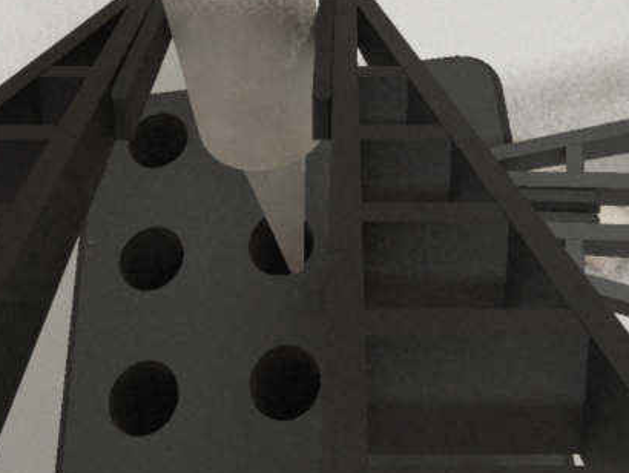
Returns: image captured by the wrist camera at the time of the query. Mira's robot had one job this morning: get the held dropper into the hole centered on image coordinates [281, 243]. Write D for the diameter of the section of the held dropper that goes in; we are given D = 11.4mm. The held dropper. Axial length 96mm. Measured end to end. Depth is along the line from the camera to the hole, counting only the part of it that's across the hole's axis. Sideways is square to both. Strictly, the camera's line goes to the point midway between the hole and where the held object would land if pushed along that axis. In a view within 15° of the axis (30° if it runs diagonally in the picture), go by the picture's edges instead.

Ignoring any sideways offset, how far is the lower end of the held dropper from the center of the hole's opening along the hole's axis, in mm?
11 mm
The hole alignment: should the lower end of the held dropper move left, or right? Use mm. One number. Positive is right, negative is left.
-1
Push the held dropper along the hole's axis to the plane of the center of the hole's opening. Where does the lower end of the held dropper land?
(306, 292)
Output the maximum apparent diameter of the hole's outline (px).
68
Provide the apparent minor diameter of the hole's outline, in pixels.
61
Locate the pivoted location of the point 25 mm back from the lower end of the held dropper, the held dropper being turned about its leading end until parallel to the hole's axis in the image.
(269, 200)
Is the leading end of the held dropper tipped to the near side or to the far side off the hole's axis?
Near side
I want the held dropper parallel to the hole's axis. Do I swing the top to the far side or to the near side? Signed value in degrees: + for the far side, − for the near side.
-8
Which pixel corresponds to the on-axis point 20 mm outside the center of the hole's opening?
(260, 193)
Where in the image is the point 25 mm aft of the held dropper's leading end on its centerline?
(277, 174)
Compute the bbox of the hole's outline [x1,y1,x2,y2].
[248, 211, 313, 275]
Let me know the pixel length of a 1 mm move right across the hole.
5.7
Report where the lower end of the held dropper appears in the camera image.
(296, 266)
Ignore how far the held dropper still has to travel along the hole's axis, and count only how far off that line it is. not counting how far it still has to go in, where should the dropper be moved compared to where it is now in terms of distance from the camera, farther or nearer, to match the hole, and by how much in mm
farther, 10 mm
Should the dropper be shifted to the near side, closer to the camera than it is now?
No
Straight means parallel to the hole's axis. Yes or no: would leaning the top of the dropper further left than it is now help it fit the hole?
yes
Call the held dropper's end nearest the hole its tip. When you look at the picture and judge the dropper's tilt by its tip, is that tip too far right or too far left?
The tip is too far left.
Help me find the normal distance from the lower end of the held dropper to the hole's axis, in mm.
10
